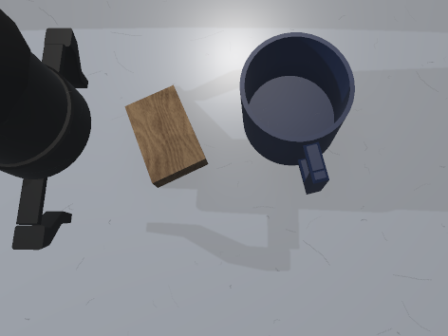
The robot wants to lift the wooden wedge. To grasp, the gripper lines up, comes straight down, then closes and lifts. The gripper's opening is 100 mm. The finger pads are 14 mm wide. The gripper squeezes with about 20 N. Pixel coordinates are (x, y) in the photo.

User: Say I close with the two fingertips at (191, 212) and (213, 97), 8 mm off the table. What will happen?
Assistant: It slips out as the fingers close.
